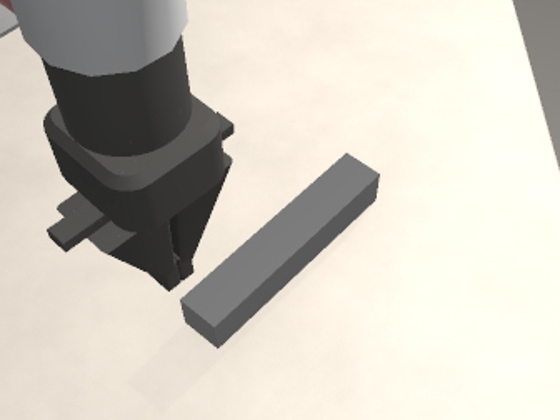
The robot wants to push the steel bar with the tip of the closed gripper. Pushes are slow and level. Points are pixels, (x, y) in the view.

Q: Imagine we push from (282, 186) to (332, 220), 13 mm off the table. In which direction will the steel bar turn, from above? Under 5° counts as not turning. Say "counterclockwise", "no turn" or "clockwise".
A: clockwise
